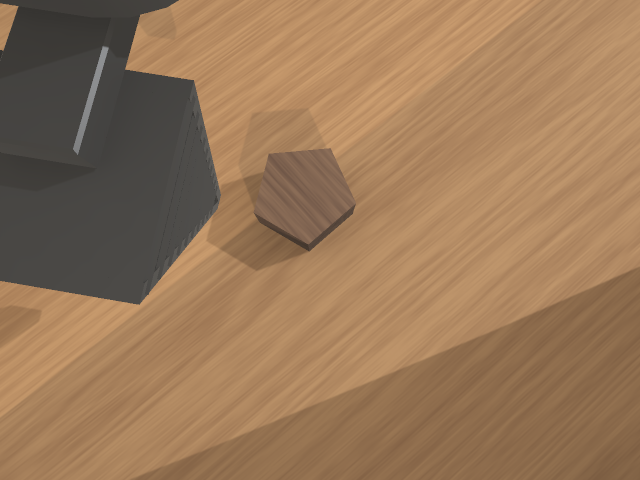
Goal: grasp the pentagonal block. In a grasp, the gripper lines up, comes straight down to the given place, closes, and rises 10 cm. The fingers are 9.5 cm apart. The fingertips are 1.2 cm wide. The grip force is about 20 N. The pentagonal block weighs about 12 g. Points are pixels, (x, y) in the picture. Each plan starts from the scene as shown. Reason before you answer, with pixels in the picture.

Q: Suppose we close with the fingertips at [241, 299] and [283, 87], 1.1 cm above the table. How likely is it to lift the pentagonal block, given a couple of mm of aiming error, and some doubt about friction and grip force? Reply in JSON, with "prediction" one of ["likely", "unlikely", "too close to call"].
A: Way in: clear.
The fingers overlap it by 0.7 cm from their tips.
Width at the pads: 3.0 cm
Once gripped, the pads press on it about 20° from head-on.
Weight: about 12 g
Center of mass: [304, 197], 1.6 cm horizontally from the middle of where it's gripped
The pads can hold that.
Answer: {"prediction": "likely"}

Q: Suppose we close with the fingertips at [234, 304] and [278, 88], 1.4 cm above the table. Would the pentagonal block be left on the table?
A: Way in: clear.
The fingers overlap it by 0.4 cm from their tips.
Width at the pads: 2.8 cm
Once gripped, the pads press on it about 20° from head-on.
Weight: about 12 g
Center of mass: [304, 197], 1.6 cm horizontally from the middle of where it's gripped
The pads can hold that.
Answer: No.

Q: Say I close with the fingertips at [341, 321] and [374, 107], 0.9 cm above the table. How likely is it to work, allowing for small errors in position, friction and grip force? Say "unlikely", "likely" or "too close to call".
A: Way in: clear.
The fingers overlap it by 0.9 cm from their tips.
They meet a corner or a slope.
That's too steep for friction to hold.
Answer: unlikely

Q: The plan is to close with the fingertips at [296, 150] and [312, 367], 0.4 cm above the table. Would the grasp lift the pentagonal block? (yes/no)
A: Way in: clear.
The fingers overlap it by 1.4 cm from their tips.
Width at the pads: 3.9 cm
Once gripped, the pads press on it head-on.
Weight: about 12 g
Center of mass: [304, 197], 0.3 cm horizontally from the middle of where it's gripped
The pads can hold that.
Answer: yes

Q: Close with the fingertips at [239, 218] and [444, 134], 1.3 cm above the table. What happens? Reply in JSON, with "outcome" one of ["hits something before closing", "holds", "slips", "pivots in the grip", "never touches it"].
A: Way in: clear.
The fingers overlap it by 0.5 cm from their tips.
Width at the pads: 3.9 cm
Once gripped, the pads press on it head-on.
Weight: about 12 g
Center of mass: [304, 197], 0.2 cm horizontally from the middle of where it's gripped
The pads can hold that.
Answer: {"outcome": "holds"}
